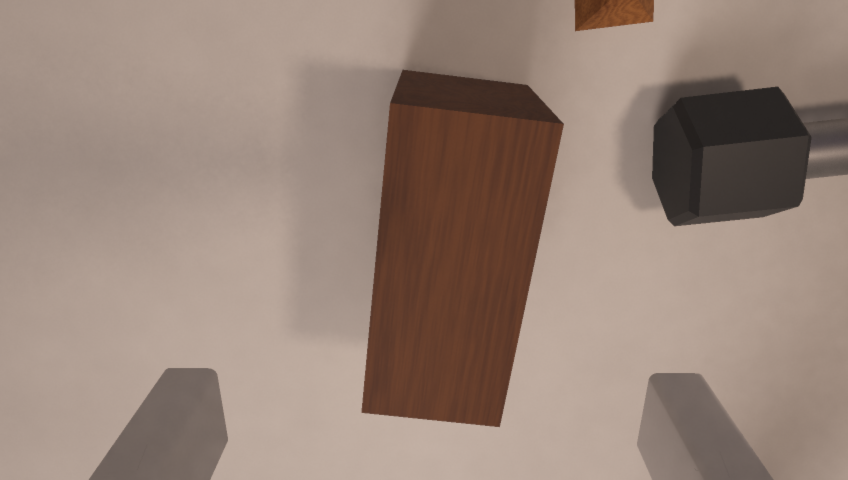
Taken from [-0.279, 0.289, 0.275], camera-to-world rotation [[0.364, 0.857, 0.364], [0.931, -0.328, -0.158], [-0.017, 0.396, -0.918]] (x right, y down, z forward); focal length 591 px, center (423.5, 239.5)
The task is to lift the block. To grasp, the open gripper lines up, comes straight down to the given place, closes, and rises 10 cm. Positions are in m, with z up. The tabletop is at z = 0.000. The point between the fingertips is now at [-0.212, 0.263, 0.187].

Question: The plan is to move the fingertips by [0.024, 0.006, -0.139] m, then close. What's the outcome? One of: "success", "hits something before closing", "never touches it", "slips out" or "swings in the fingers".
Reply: success
